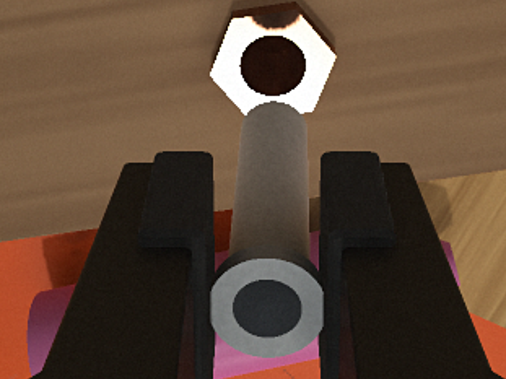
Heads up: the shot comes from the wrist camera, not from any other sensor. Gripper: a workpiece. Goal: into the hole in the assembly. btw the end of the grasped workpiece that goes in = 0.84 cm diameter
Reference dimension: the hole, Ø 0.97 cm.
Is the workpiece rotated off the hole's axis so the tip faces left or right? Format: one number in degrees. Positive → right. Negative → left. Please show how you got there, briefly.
Tip at (274,130)
30 mm back along its center line: (268,287)
If it were straight, that would be at (276,275)
The difference has a component of 8.3 px left
At about 10.15 px/mm, that's 8.3 / 10.15 = 0.8 mm
Its rear end leans asin(0.8 / 30) = 2° that way, so its tip points right
Answer: 2
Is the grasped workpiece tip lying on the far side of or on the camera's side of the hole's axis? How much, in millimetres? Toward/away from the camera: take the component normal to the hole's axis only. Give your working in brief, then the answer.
Tip at (274,130), hole at (272,65)
Gap along the axis ≈ 19.2 mm
Pushed straight in, it lands at (273,68)
Its miss has a component of 2.4 px away from the camera
Scale that way ≈ 6.37 px/mm
Offset = 2.4 / 6.37 = 0.4 mm
Answer: far side, 0.4 mm
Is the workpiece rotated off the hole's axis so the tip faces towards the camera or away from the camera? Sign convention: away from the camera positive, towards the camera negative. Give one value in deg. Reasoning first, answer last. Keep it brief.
If it were straight, the workpiece would be seen about 28° from end-on
It's seen about 30° from end-on
Its rear end leans 30 - 28 = 2° away from the camera, so its tip points towards the camera
Answer: -2
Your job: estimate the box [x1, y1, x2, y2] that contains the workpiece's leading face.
[241, 101, 307, 159]
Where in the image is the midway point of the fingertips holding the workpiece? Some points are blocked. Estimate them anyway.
(266,247)
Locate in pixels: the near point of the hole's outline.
(272,34)
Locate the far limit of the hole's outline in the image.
(273,96)
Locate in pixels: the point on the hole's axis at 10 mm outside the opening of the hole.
(273,96)
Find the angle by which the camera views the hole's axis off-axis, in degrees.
24 deg
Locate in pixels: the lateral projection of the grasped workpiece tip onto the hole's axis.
(273,128)
